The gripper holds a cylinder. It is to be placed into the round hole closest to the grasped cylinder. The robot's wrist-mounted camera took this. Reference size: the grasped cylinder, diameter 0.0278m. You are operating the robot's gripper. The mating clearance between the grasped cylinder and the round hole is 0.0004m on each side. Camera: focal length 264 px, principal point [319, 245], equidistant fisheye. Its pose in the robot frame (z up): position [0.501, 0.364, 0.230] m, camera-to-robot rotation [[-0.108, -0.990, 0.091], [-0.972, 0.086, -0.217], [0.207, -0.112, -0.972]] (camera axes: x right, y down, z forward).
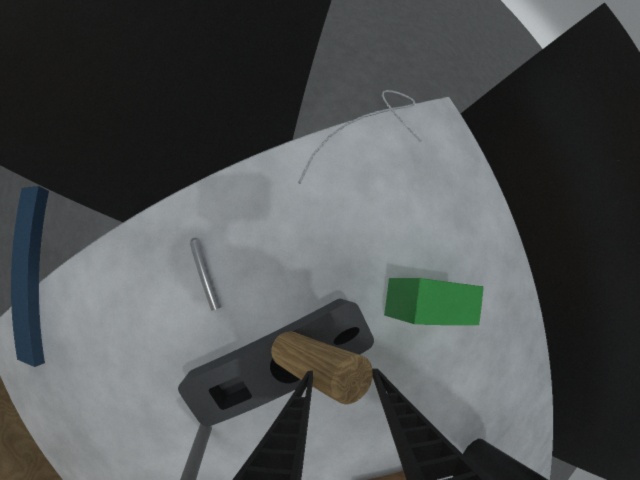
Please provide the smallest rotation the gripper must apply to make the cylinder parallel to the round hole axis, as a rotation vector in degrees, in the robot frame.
[-21, 2, 0]
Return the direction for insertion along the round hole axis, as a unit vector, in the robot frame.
[0.00, 0.00, -1.00]
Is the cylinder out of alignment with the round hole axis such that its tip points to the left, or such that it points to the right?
Left
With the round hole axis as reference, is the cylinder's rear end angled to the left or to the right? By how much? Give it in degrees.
Right, 20 deg
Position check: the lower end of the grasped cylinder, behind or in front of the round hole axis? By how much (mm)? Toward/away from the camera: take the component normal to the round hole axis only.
In front, 16.1 mm
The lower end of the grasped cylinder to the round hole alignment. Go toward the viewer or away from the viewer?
Away
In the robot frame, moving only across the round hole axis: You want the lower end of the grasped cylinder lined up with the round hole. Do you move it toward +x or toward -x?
-x
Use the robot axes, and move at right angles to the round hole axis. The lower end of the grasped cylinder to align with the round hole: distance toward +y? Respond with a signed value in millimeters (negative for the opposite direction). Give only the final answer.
+1.2
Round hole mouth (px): [288, 367]
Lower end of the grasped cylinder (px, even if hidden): [287, 348]
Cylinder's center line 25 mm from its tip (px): [303, 357]
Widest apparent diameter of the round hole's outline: 36 px
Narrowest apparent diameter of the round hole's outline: 33 px
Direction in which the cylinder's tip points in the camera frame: [-0.54, 0.11, 0.83]
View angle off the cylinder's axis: 30 deg
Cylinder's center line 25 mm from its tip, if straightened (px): [290, 358]
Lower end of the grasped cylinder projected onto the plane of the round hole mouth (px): [287, 347]
